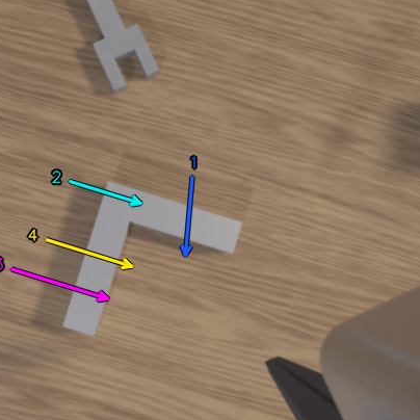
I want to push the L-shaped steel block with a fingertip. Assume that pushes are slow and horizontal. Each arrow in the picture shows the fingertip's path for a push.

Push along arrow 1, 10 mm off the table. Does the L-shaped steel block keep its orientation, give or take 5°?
No
